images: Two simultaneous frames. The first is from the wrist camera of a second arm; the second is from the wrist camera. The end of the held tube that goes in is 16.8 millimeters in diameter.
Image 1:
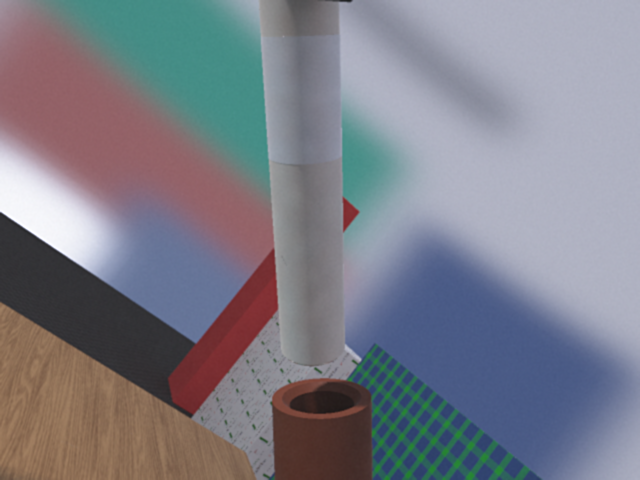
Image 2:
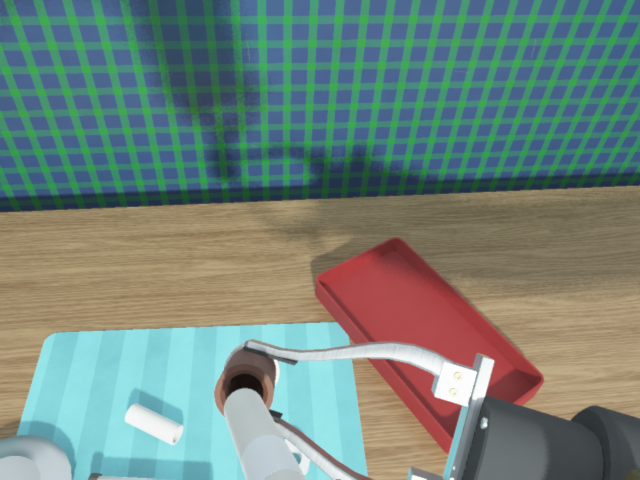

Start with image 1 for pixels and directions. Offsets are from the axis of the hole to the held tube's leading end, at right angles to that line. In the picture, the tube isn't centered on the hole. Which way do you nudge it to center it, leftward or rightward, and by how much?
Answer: Rightward, 2.0 mm
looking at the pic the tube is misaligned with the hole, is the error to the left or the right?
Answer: to the left
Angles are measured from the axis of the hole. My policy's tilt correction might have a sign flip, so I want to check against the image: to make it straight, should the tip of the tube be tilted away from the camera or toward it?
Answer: The tip should be tilted toward the camera.
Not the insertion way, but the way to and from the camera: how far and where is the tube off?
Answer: 1.4 mm too close to the camera
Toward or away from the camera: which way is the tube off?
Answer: Toward the camera
